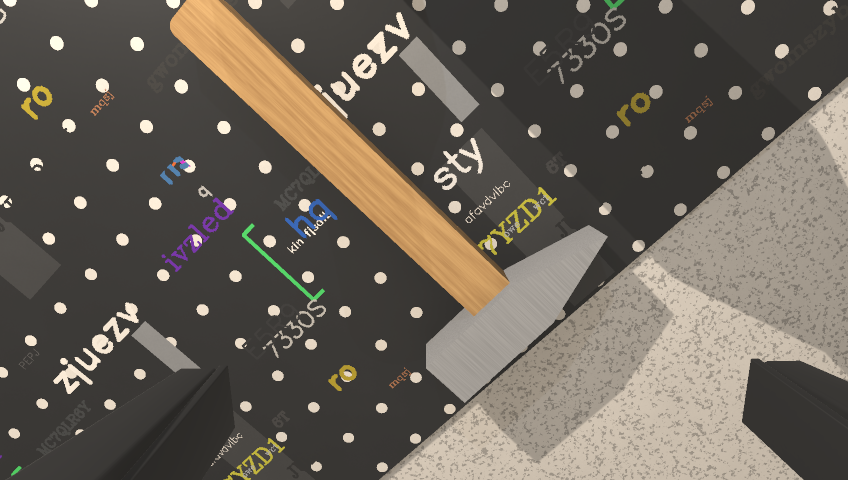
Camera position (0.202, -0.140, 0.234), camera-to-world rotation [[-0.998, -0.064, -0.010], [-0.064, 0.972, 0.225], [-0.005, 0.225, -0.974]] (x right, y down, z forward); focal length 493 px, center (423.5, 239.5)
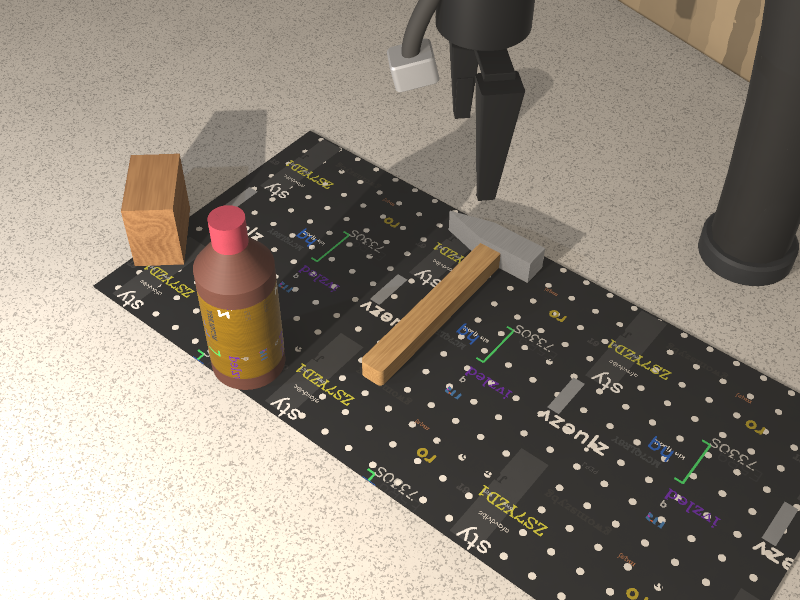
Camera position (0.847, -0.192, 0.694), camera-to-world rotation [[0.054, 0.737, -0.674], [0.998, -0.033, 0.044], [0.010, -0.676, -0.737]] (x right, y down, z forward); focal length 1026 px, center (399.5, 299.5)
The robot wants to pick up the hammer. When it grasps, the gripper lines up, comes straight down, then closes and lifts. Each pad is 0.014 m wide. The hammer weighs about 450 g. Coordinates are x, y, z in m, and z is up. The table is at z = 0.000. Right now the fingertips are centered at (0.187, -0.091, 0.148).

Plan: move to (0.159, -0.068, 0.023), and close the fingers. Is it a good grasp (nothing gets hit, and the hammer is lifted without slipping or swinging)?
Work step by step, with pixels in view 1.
Open fingertips: (401, 296) and (621, 293)
Their height above the table: 0.023 m
Way in: clear.
The fingers overlap it by 0.003 m from their tips.
Width at the pads: 0.037 m
Once gripped, the pads press on it about 10° from head-on.
Weight: about 450 g
Center of mass: (487, 301), 0.021 m horizontally from the middle of where it's gripped
The pads can hold that.
Answer: Yes
